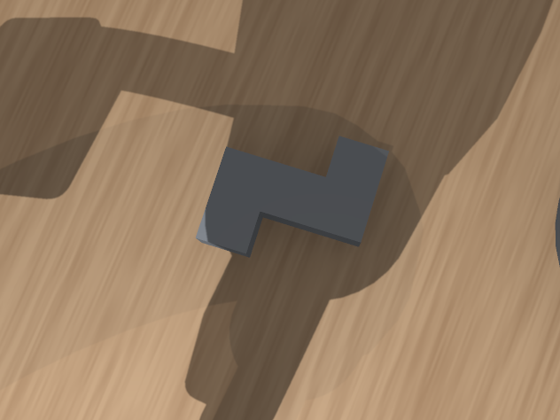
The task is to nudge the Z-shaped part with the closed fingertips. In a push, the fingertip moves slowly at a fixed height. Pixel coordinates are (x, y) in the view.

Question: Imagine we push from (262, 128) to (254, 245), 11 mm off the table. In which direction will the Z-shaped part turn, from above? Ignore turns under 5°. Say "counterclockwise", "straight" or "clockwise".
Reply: counterclockwise
